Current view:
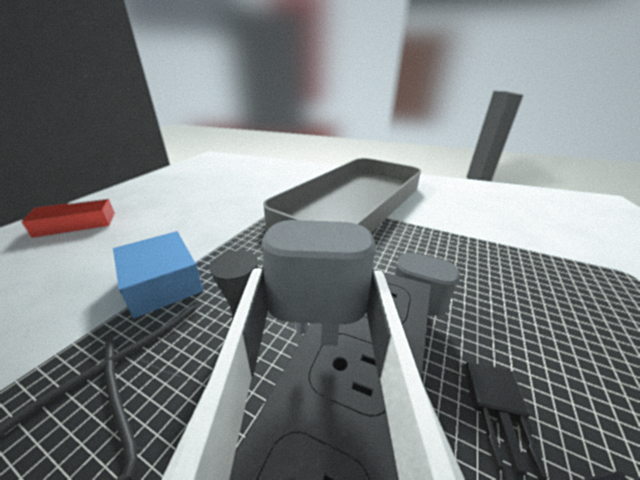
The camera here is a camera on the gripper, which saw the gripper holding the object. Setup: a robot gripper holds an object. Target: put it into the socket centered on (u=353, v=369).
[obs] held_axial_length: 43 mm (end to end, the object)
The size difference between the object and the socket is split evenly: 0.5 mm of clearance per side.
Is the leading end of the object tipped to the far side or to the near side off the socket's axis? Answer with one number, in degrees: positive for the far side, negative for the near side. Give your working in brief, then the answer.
Leading end at [316, 331]
30 mm back along its center line: [318, 268]
If it were straight, that would be at [317, 272]
The difference has a component of 4.2 px to the far side
At about 1.85 px/mm, that's 4.2 / 1.85 = 2.3 mm
Its back end leans asin(2.3 / 30) = 4° that way, so its leading end points to the near side
Final answer: -4
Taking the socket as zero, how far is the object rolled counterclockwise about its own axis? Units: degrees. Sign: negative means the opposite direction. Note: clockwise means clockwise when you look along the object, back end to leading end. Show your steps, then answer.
Across its leading end, its midline runs from [295, 330] to [336, 332]
Matched to the socket, that would run from [298, 324] to [335, 337]
So it's rolled about 21° counterclockwise
Final answer: +21
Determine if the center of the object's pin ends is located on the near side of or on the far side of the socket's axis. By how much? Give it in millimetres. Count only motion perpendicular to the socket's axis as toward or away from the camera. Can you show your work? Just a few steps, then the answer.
Leading end at [316, 331], socket at [353, 369]
Gap along the axis ≈ 12.1 mm
Pushed straight in, it lands at [316, 350]
Its miss has a component of 14.7 px to the far side
Scale that way ≈ 2.2 px/mm
Offset = 14.7 / 2.2 = 6.7 mm
Final answer: Far side, 6.7 mm
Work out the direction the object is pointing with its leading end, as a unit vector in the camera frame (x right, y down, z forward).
[-0.03, 0.88, 0.47]
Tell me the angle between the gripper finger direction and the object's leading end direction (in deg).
94°
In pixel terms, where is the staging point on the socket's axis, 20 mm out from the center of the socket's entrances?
[358, 336]
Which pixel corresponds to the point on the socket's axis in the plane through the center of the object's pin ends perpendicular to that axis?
[356, 350]
